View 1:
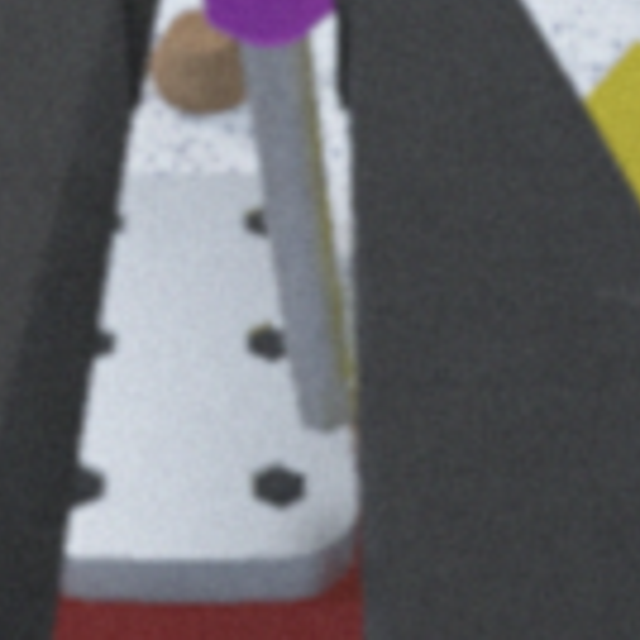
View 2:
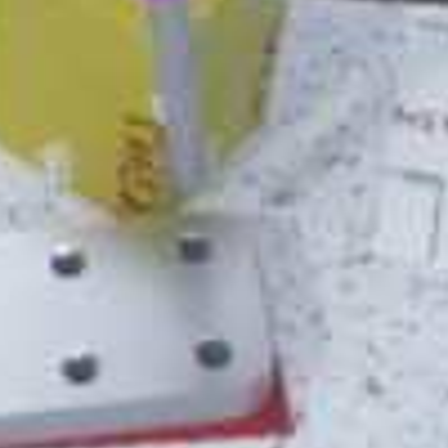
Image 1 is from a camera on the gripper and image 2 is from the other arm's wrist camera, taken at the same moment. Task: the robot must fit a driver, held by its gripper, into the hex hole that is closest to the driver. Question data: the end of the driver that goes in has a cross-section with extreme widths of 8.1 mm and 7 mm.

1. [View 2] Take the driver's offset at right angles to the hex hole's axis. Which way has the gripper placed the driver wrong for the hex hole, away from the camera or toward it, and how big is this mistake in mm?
Away from the camera, 6.5 mm.
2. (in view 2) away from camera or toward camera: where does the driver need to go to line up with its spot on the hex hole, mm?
toward camera, 6.5 mm
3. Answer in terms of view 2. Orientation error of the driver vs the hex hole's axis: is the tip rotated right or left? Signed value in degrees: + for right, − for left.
3.5
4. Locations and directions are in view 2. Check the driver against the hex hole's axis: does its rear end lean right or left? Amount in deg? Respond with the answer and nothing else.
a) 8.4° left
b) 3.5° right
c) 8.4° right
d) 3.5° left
d
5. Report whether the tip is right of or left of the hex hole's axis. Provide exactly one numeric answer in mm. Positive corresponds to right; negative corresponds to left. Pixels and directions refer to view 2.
-1.3
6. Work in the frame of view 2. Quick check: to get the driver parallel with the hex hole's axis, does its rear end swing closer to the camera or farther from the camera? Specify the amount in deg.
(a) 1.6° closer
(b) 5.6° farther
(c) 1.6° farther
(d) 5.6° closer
b
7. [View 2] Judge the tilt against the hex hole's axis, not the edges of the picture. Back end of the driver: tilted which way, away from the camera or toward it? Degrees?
Toward the camera, 5.6°
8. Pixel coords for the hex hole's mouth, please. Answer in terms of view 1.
(279, 484)
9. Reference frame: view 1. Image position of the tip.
(326, 416)
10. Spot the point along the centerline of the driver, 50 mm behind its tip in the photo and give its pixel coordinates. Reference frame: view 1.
(289, 147)
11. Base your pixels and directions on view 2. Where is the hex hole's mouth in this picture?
(194, 247)
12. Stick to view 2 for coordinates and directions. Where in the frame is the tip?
(188, 179)
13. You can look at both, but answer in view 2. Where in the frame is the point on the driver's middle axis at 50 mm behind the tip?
(172, 38)
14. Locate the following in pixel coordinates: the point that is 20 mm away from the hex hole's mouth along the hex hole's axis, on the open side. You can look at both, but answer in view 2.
(194, 194)
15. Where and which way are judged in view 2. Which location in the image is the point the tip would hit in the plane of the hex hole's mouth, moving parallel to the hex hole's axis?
(188, 225)
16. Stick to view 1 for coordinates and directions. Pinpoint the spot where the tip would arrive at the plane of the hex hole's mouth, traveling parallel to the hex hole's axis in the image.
(325, 480)
